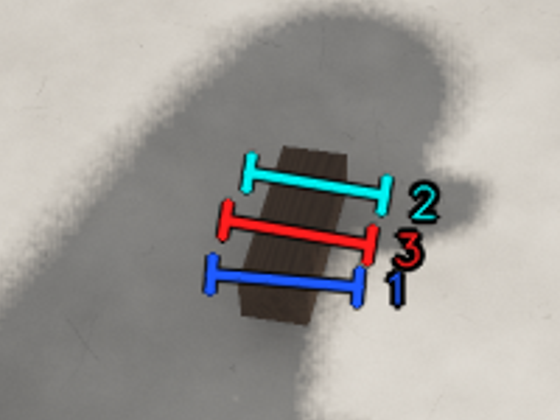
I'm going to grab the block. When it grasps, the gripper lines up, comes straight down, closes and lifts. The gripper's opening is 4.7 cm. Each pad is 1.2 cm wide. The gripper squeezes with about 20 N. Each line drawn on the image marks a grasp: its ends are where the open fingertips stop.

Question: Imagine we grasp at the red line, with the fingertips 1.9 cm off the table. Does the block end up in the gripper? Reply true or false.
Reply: false
